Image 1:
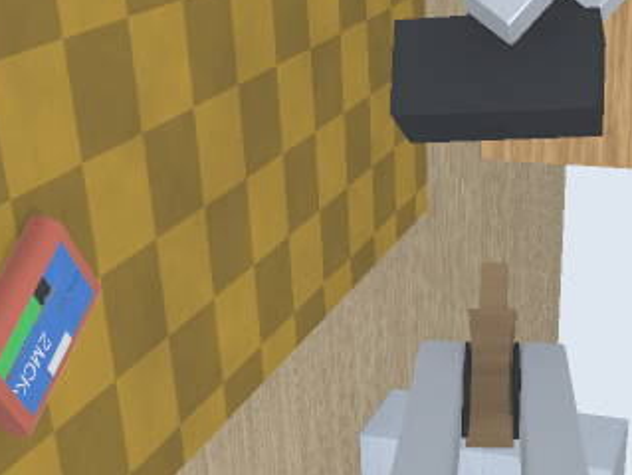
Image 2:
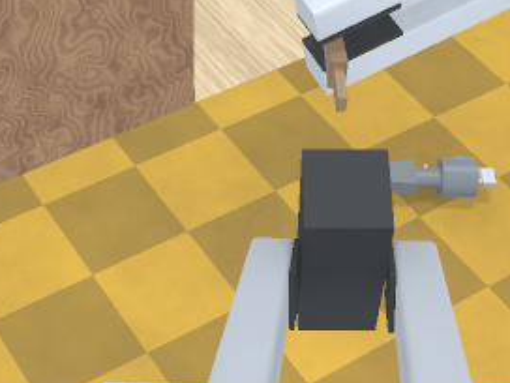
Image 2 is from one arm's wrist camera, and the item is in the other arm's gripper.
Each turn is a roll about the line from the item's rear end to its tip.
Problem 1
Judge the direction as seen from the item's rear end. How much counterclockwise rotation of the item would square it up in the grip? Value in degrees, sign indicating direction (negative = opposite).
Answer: -10.9
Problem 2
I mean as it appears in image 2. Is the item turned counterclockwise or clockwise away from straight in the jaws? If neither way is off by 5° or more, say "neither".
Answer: Clockwise
